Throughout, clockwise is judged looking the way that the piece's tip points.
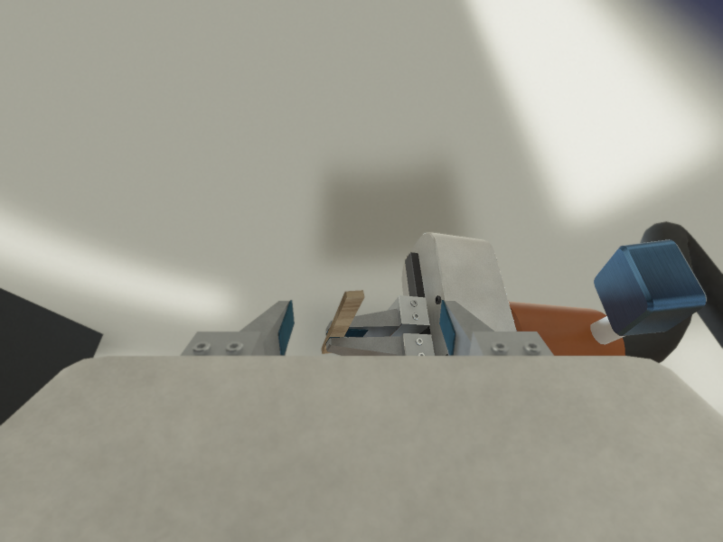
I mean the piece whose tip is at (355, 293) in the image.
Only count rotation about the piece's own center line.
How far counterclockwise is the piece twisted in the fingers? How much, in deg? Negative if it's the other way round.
-8
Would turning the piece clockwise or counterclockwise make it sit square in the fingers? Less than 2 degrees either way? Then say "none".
Counterclockwise
